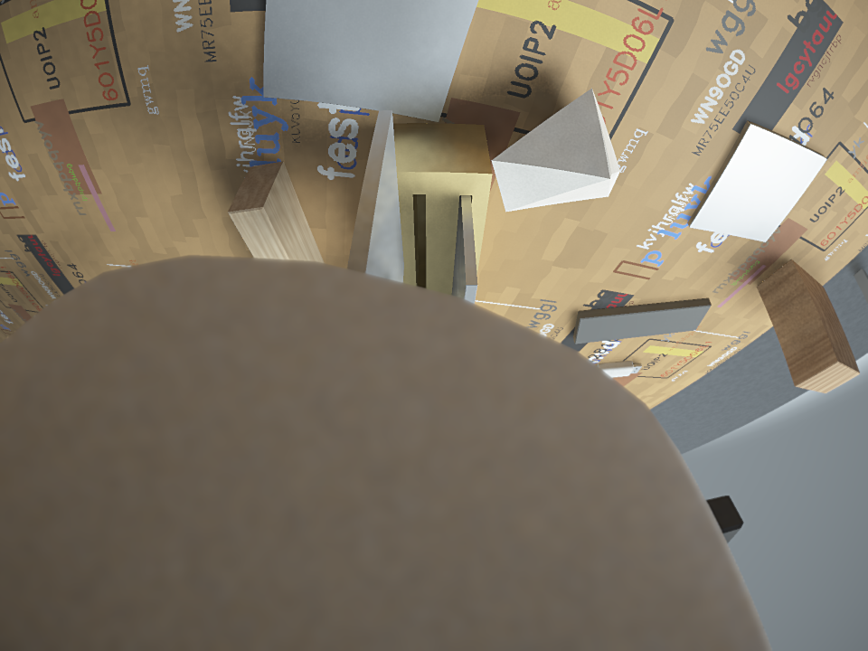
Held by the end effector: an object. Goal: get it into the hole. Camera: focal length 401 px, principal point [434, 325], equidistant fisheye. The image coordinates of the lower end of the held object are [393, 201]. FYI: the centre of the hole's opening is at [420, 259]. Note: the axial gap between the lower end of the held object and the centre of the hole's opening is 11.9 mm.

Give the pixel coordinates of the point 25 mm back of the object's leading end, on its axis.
[386, 264]

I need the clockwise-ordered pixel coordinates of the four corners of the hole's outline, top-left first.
[412, 194], [425, 194], [426, 306], [417, 306]

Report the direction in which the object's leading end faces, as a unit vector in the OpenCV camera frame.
[0.02, -0.88, 0.47]

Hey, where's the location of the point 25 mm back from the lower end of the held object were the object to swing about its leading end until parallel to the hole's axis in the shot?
[387, 261]

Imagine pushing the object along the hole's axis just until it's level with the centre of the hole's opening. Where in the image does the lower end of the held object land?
[396, 178]

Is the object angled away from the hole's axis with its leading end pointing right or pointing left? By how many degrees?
0°

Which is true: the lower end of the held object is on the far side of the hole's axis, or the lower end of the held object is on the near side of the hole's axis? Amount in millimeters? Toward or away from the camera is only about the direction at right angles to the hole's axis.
Near side, 40.9 mm

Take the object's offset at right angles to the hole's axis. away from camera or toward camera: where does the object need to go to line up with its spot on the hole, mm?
away from camera, 40.9 mm

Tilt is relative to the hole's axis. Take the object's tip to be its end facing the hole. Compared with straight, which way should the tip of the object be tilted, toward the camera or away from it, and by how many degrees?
Away from the camera, 4°

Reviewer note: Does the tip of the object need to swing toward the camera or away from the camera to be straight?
The tip needs to swing 4° away from the camera.
